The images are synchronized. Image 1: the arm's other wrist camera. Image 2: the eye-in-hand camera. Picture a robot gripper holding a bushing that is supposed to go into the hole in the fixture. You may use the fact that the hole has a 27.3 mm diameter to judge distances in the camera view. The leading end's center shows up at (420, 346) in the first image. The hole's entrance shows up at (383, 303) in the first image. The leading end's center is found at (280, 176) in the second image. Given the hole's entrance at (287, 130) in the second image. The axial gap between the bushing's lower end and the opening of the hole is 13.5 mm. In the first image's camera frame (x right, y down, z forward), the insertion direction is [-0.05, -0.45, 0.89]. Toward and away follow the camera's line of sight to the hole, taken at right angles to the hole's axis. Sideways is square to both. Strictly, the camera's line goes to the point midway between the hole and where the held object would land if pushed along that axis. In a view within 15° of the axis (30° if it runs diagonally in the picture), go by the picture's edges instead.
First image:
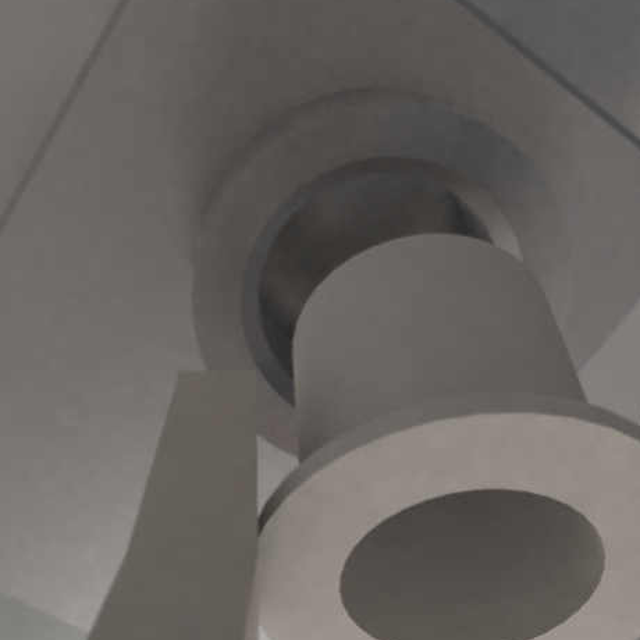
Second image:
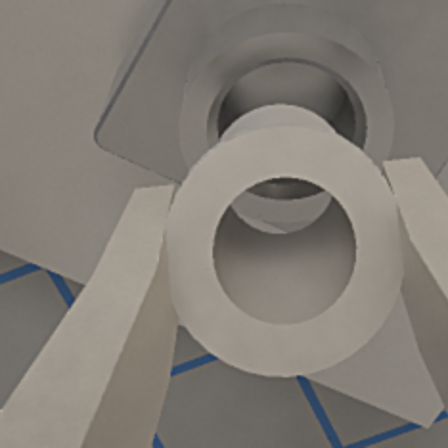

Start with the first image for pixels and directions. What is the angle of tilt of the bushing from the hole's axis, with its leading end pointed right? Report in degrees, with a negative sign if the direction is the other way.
10

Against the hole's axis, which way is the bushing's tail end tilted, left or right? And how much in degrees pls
10° left

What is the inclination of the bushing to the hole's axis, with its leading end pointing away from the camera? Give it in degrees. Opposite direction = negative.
-14

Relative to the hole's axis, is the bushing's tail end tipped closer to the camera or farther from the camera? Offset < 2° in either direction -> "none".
farther

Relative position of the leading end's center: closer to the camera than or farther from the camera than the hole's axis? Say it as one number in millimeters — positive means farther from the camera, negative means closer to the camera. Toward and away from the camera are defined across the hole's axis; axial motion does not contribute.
0.8

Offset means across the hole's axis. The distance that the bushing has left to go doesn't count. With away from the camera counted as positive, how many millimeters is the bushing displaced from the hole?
0.8 mm
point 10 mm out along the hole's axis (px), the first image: (398, 334)
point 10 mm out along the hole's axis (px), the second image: (288, 163)
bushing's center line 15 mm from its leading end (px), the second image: (282, 210)
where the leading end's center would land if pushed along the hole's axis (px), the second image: (278, 131)
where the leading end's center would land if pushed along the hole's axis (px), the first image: (398, 303)
